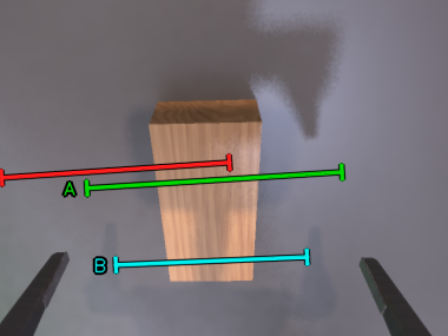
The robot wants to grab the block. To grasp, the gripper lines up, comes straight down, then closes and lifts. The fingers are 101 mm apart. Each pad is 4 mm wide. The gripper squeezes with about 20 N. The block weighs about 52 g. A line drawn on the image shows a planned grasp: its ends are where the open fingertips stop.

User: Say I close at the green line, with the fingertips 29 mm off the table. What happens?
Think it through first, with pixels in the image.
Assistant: Open fingertips: [87, 188] and [341, 172]
Way in: clear.
Between the pads: nothing. They close 6 mm short of it.
Answer: The fingers miss it, and close on air.
